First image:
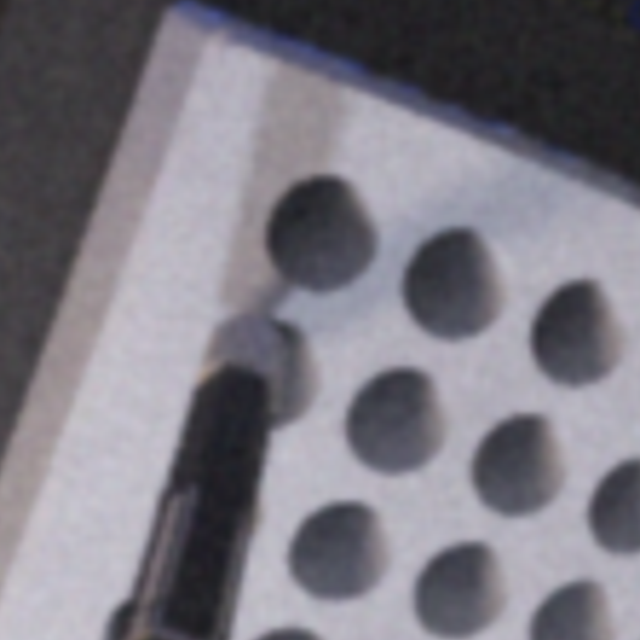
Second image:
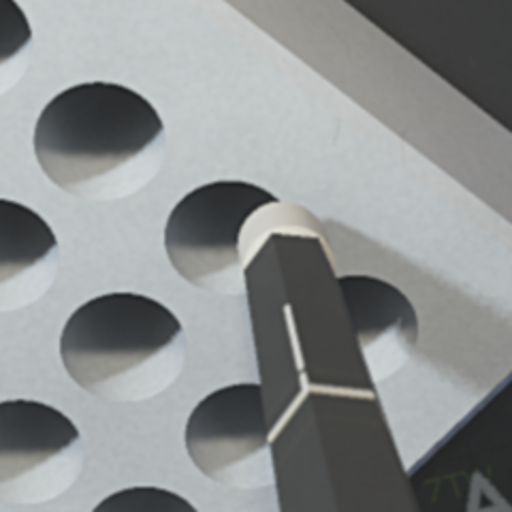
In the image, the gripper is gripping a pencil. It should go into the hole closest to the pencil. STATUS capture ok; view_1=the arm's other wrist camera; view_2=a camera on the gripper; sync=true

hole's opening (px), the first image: (266, 375)
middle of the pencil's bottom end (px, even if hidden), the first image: (246, 349)
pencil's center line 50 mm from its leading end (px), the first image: (181, 611)
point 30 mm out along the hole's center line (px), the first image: (337, 484)
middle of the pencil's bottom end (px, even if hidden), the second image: (282, 244)
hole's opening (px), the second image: (229, 237)
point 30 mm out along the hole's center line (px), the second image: (237, 425)
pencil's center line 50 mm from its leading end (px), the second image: (323, 404)
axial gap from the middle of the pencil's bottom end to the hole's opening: 4 mm
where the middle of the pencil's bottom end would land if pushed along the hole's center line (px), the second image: (280, 224)
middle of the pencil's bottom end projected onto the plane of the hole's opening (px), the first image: (239, 338)

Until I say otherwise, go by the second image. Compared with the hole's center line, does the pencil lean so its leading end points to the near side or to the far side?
far side

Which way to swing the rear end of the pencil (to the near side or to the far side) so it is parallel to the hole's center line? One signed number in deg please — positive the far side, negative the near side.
18

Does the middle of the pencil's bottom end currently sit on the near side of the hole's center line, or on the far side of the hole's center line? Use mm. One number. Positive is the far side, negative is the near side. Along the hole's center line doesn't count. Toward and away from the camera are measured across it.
-1

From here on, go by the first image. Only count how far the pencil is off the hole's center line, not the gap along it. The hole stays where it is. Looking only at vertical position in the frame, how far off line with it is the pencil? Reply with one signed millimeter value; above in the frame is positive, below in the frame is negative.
+4 mm

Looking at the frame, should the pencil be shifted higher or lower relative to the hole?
Lower

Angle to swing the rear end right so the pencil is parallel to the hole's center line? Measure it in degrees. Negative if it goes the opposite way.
17

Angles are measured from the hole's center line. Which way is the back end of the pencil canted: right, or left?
It's canted left.
